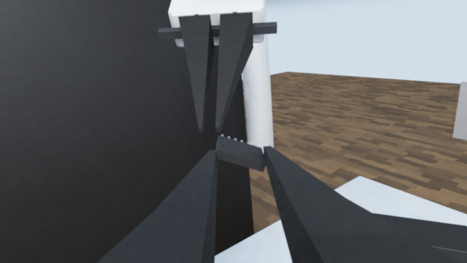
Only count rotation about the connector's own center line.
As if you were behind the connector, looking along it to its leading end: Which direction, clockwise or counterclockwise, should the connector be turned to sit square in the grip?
Counterclockwise
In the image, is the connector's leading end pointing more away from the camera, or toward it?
Away
